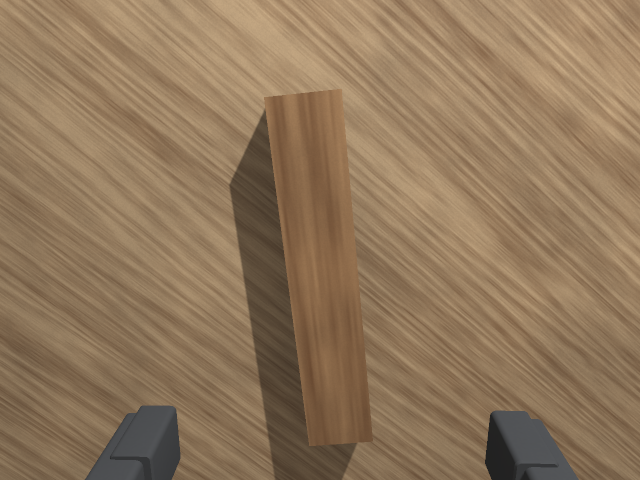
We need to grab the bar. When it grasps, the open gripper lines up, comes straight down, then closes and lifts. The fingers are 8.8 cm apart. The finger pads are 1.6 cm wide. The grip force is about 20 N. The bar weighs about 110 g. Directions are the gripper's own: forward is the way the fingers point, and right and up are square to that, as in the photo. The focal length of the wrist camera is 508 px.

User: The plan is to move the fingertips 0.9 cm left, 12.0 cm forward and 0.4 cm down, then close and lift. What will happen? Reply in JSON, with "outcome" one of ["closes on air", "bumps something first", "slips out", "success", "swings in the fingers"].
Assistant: {"outcome": "closes on air"}

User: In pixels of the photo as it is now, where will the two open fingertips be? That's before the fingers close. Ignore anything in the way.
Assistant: (229, 290) and (400, 291)

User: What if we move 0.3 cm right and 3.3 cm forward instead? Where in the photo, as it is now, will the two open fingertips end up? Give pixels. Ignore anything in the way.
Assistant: (213, 373) and (467, 376)

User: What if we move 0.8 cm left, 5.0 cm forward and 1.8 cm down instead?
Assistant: (199, 389) and (424, 392)

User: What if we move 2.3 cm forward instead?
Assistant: (199, 388) and (466, 392)

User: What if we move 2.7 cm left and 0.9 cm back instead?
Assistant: (71, 452) and (395, 457)

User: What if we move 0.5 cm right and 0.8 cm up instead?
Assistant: (192, 408) and (506, 412)

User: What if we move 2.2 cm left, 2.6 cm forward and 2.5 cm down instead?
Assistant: (142, 446) and (394, 450)
